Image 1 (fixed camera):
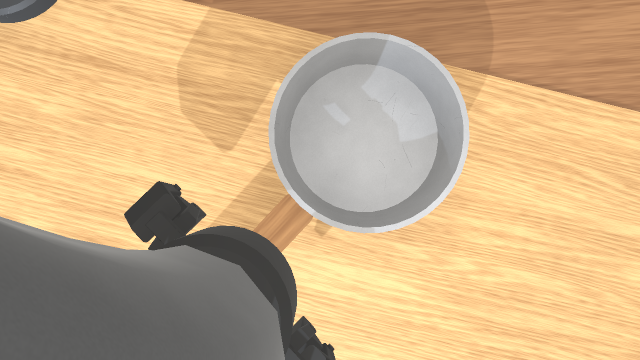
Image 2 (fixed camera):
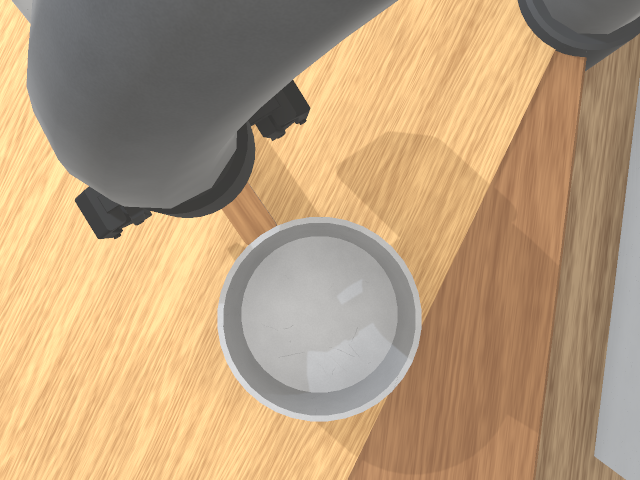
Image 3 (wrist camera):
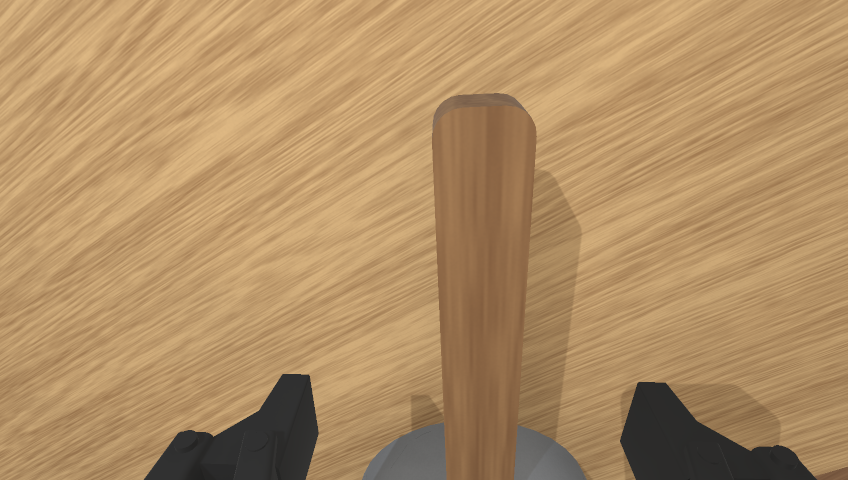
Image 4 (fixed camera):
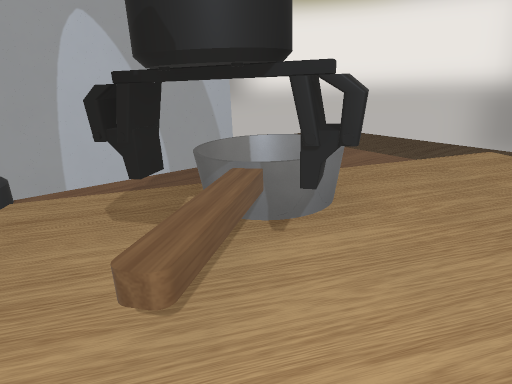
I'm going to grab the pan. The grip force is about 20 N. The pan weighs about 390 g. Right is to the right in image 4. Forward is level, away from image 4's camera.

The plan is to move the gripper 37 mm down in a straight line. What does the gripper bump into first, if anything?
Nothing
